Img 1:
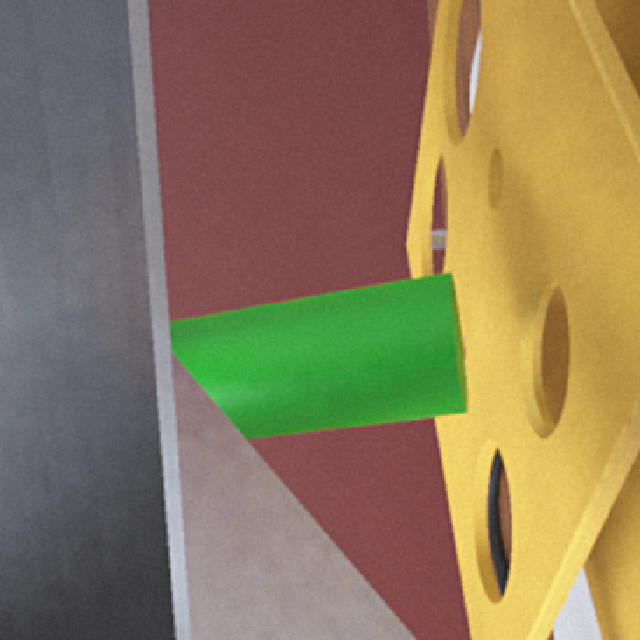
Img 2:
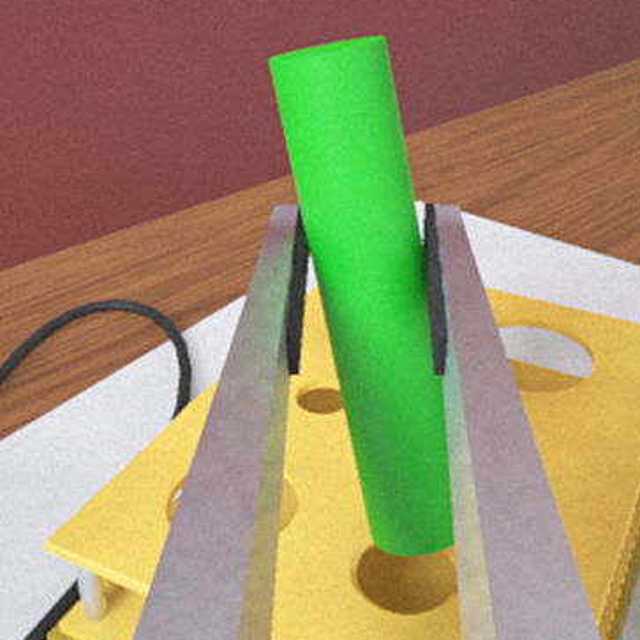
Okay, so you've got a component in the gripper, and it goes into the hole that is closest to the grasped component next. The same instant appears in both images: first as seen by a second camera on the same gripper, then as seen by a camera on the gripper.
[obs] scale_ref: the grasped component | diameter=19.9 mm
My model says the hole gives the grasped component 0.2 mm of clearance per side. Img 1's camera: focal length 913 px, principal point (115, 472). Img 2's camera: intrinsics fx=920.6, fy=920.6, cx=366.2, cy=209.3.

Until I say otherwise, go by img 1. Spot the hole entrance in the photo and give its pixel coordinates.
(543, 356)
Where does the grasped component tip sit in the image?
(459, 342)
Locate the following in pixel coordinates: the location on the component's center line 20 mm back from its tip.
(317, 363)
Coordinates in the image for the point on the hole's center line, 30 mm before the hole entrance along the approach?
(322, 364)
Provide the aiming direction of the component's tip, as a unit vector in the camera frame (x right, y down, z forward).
[0.91, -0.10, -0.41]
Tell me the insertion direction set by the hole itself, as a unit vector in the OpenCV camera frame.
[0.99, -0.02, -0.17]
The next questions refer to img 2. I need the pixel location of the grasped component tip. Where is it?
(420, 523)
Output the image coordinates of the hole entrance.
(406, 566)
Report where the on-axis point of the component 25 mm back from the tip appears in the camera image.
(397, 407)
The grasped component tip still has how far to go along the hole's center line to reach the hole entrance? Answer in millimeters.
11.3 mm
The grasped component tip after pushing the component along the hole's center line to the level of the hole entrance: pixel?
(419, 567)
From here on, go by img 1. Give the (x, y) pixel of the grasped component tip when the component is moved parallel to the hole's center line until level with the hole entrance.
(545, 339)
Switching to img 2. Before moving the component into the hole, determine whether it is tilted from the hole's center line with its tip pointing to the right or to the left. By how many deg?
11° right
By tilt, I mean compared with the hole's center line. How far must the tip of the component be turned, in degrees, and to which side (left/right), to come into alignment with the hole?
11 degrees, left
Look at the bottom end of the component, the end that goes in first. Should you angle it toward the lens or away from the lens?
away
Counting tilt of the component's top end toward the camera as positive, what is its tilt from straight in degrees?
-11°
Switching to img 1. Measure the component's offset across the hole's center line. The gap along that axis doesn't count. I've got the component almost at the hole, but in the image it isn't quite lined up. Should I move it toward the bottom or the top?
bottom
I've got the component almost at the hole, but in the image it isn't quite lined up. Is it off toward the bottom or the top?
top
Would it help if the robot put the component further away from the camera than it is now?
Yes
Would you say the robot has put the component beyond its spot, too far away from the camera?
No
